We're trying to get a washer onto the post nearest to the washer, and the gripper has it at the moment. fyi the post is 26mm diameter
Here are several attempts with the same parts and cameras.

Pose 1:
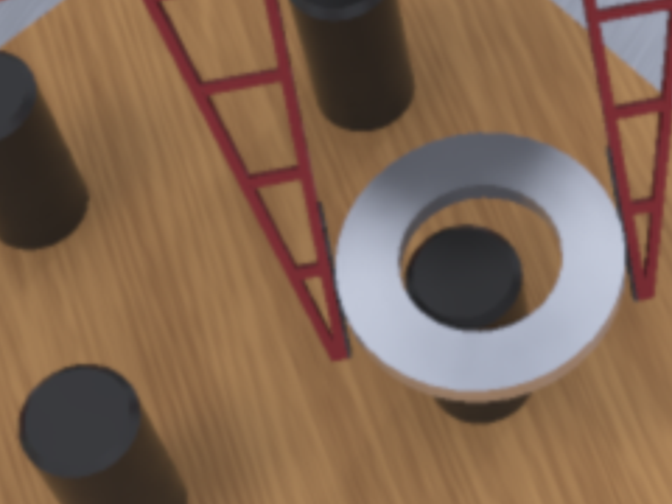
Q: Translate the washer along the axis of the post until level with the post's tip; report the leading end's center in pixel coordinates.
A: [483, 272]

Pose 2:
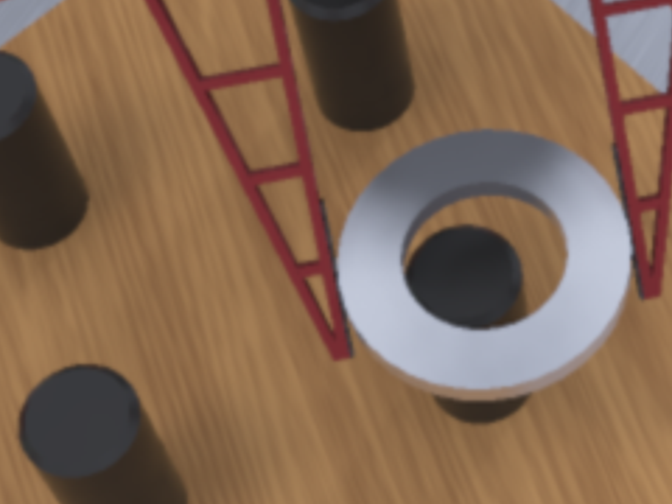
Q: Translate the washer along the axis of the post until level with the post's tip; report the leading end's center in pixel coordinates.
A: [489, 283]

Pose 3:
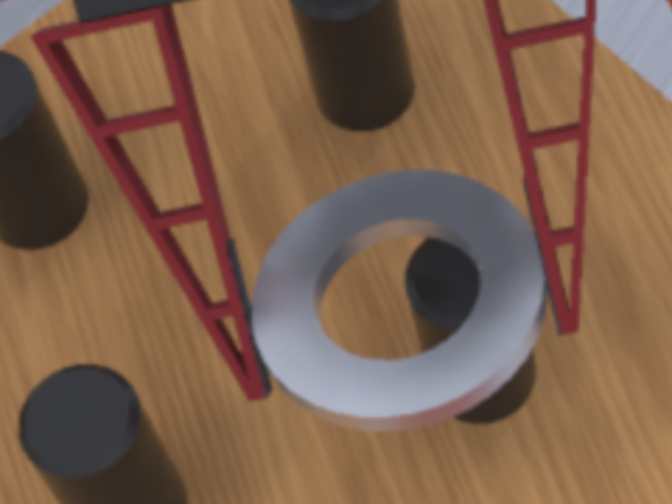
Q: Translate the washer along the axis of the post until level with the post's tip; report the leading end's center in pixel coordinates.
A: [407, 322]

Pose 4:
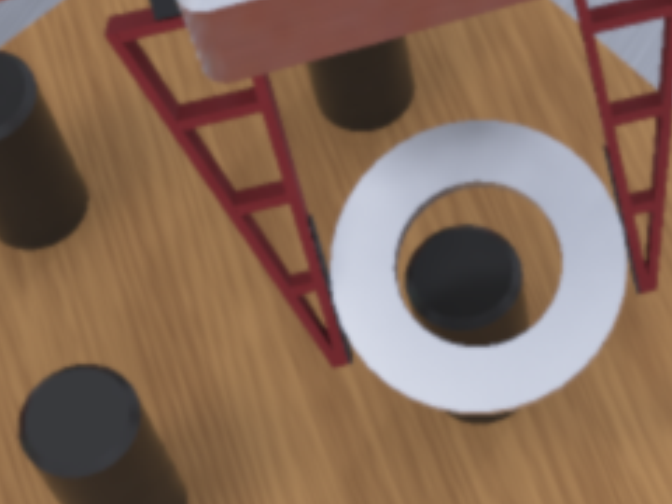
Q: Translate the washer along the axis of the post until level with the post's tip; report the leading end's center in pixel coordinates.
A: [484, 291]

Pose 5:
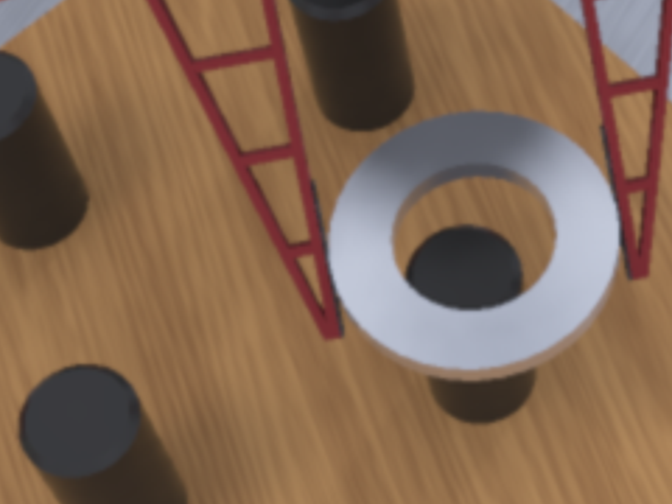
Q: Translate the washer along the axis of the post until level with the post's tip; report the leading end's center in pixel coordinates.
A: [478, 260]

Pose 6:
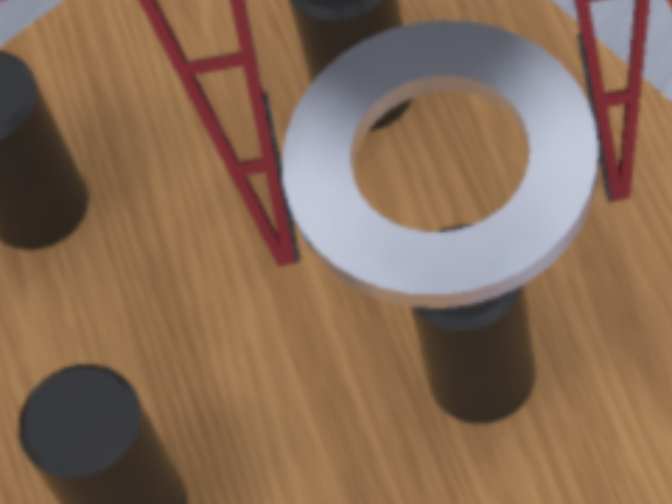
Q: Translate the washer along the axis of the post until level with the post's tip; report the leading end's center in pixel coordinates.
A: [462, 272]

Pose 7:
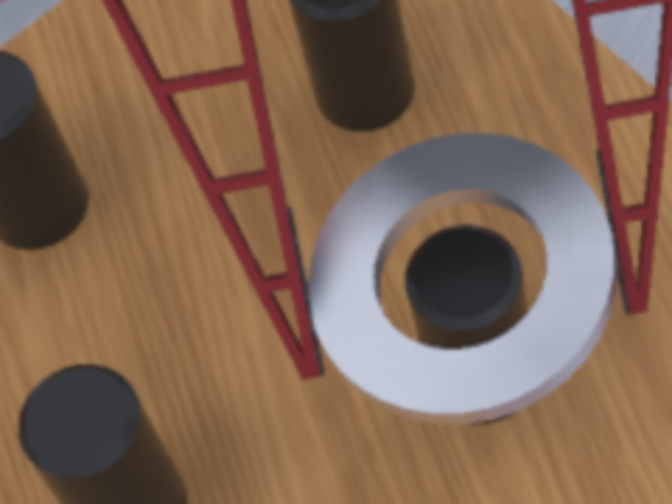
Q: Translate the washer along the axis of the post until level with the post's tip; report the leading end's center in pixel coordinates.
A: [477, 340]

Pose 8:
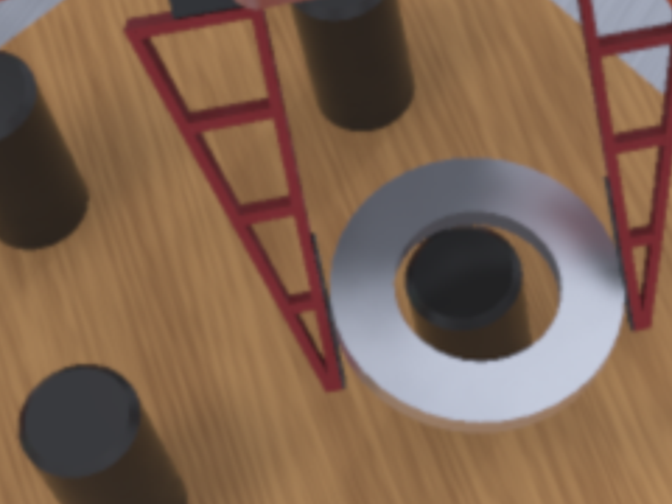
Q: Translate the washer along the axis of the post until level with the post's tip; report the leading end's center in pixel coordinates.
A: [478, 310]
